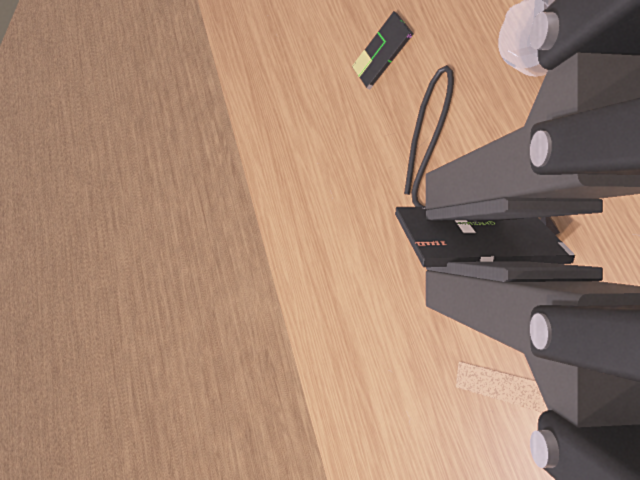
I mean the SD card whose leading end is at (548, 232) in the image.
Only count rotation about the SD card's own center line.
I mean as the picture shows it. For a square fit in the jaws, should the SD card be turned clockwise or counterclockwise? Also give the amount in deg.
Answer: counterclockwise, 28 deg
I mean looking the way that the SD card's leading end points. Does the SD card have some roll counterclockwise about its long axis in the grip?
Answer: no
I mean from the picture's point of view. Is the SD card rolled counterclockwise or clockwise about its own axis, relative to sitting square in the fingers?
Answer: clockwise
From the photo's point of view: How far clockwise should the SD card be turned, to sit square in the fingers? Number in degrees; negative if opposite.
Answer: -28
